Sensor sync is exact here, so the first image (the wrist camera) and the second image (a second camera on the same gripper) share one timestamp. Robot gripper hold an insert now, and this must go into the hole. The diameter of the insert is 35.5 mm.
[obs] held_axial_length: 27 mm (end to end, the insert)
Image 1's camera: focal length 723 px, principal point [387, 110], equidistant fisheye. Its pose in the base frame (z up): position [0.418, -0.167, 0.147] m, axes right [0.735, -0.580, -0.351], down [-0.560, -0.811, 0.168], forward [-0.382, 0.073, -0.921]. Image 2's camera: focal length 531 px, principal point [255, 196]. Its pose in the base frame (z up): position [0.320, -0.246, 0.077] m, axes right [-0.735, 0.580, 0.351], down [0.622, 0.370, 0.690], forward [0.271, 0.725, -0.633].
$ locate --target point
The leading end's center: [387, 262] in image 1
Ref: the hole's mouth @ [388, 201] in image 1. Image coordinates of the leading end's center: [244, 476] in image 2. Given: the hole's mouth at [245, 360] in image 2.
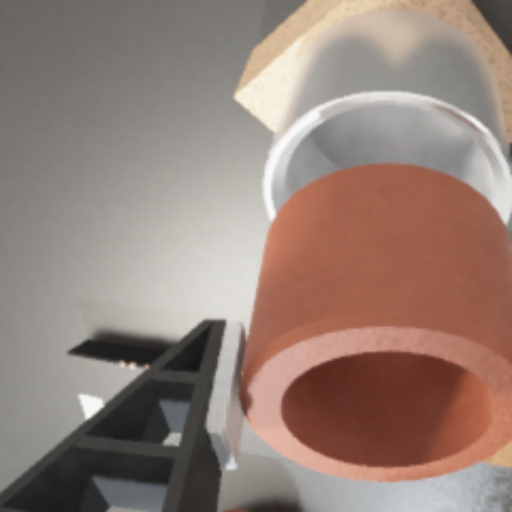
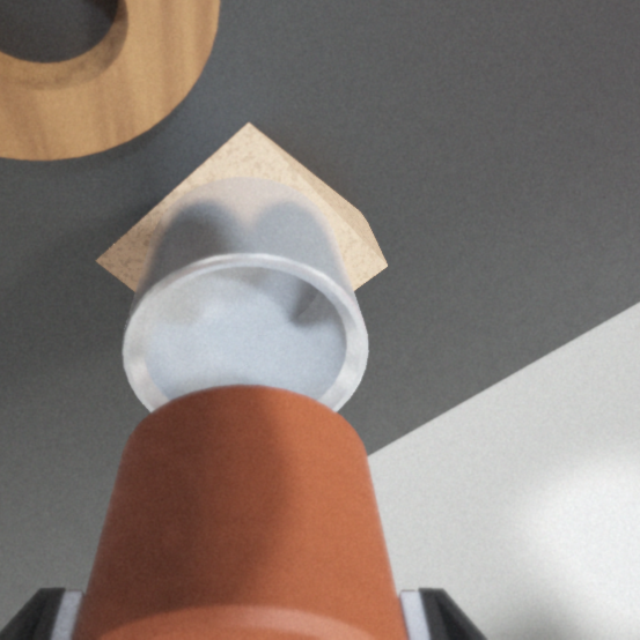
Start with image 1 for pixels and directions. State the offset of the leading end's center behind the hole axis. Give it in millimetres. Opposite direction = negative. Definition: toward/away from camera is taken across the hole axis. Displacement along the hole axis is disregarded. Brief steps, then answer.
Image 1: leading end at [387, 262], hole at [388, 201]
Image 2: leading end at [244, 476], hole at [245, 360]
Let g be the gap along the axis, d the offset away from image 1's camera, and s the offset to the right in image 1
s ≈ 0.3 mm
In image 1 it looks 8.7 mm out along the axis: 0.64 g + 0.77 d = 8.7
In image 2 it looks 16.0 mm out along the axis: 0.68 g - 0.73 d - 0.03 s = 16.0
Solving: g = 18.9 mm, d = -4.4 mm
Final answer: -4.4
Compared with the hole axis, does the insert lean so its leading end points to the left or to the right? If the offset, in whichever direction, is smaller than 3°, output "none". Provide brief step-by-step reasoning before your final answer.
Leading end at [387, 262]
20 mm back along its center line: [387, 373]
If it were straight, that would be at [382, 373]
The difference has a component of 5.2 px to the right
At about 8.1 px/mm, that's 5.2 / 8.1 = 0.6 mm
Its tail end leans asin(0.6 / 20) = 2° that way, so its leading end points to the left
Final answer: none
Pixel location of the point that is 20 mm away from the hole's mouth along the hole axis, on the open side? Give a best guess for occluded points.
[384, 288]
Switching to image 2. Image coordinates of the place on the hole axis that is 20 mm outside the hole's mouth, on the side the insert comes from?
[247, 462]
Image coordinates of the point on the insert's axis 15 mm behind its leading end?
[242, 591]
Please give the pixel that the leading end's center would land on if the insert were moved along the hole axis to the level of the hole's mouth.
[243, 379]
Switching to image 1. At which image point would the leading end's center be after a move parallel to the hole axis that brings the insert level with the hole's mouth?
[391, 181]
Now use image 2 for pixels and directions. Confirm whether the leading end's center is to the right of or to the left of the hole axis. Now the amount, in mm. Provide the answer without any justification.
Left, 0.5 mm
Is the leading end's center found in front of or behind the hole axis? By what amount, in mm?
Behind, 4.3 mm
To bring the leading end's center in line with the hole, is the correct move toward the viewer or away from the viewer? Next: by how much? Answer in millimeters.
Toward, 4.3 mm
